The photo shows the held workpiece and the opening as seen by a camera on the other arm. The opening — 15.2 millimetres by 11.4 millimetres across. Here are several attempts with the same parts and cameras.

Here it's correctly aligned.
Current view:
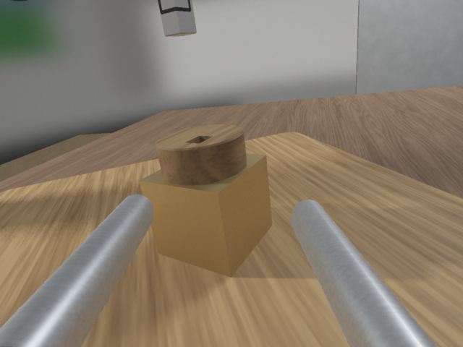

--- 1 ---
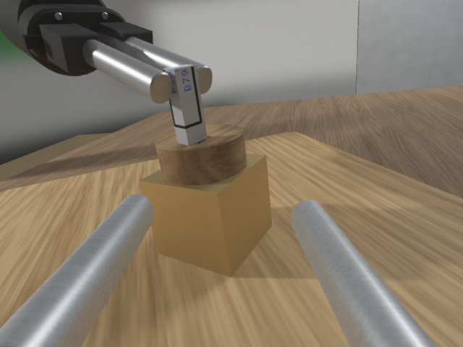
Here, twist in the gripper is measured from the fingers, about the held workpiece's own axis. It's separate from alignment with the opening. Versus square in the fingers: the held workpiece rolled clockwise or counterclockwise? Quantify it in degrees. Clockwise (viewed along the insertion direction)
0°
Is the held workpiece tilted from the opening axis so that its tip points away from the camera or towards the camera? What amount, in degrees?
away, 3°
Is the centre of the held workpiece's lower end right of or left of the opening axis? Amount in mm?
left, 4 mm
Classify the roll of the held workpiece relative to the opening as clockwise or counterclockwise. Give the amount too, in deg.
clockwise, 14°
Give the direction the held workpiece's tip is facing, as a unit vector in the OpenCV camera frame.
[0.11, 0.90, 0.42]
